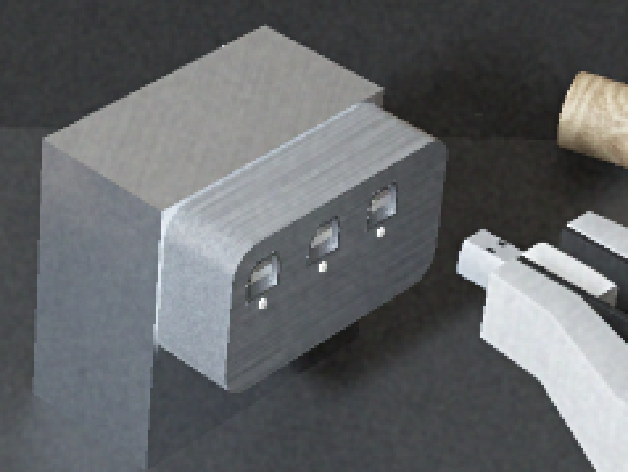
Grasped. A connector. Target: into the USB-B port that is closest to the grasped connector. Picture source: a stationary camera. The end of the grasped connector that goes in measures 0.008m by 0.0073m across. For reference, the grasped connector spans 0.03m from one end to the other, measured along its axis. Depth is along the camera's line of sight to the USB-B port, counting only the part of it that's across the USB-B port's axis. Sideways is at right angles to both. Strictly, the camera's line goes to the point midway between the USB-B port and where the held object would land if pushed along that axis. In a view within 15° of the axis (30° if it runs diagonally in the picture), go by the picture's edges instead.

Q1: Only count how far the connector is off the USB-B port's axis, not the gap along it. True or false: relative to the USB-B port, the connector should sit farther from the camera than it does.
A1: False
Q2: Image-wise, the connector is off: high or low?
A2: High
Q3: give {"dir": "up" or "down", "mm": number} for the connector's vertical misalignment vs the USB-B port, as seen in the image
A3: {"dir": "up", "mm": 1.0}
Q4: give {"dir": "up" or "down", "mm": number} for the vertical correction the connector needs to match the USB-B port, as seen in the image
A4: {"dir": "down", "mm": 1.0}
